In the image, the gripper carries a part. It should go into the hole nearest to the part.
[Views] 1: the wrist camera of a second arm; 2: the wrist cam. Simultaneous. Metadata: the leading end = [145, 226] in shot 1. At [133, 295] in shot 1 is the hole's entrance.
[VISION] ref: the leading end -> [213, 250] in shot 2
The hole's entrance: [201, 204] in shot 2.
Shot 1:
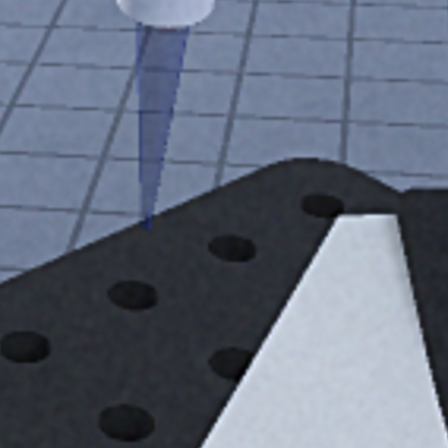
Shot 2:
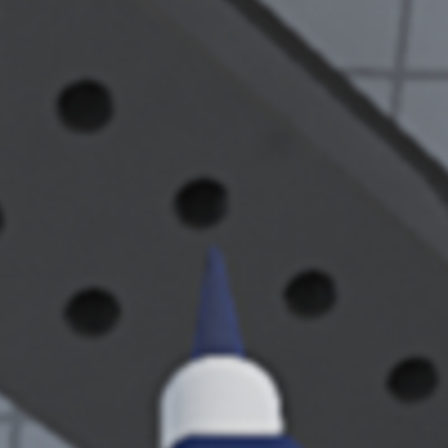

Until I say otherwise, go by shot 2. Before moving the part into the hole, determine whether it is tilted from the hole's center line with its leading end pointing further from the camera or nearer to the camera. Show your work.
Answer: Leading end at [213, 250]
30 mm back along its center line: [219, 384]
If it were straight, that would be at [263, 382]
The difference has a component of 12.6 px nearer to the camera
At about 8.57 px/mm, that's 12.6 / 8.57 = 1.5 mm
Its tail end leans asin(1.5 / 30) = 3° that way, so its leading end points further from the camera
So: further
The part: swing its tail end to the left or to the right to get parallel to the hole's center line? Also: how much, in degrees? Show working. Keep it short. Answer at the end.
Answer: Leading end at [213, 250]
30 mm back along its center line: [219, 384]
If it were straight, that would be at [263, 382]
The difference has a component of 41.4 px to the left
At about 10.03 px/mm, that's 41.4 / 10.03 = 4.1 mm
Its tail end leans asin(4.1 / 30) = 8° that way, so its leading end points to the right
So: 8° right
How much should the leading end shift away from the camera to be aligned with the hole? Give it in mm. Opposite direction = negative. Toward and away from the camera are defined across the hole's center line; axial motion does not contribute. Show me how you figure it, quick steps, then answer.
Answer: Shot 2: leading end at [213, 250], hole at [201, 204]
Shot 1: leading end at [145, 226], hole at [133, 295]
Let g be the gap along the axis, d the offset away from shot 2's camera, and s the offset to the right in shot 2
s ≈ -0.6 mm
In shot 2 it looks 5.5 mm out along the axis: 0.45 g + 0.89 d = 5.5
In shot 1 it looks 8.9 mm out along the axis: 0.82 g + 0.18 d + 0.54 s = 8.9
Solving: g = 11.1 mm, d = 0.6 mm
So: -0.6
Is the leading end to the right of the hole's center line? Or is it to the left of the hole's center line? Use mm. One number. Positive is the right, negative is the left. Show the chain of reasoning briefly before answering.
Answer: Leading end at [213, 250], hole at [201, 204]
Gap along the axis ≈ 11.1 mm
Pushed straight in, it lands at [198, 209]
Its miss has a component of 4.8 px to the left
Scale that way ≈ 8.47 px/mm
Offset = 4.8 / 8.47 = 0.6 mm
So: -0.6
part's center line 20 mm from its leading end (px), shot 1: [156, 102]
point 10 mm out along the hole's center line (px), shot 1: [139, 231]
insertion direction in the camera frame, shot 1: [-0.05, 0.85, 0.52]
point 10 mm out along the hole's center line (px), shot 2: [215, 240]
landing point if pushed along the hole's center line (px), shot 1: [139, 297]
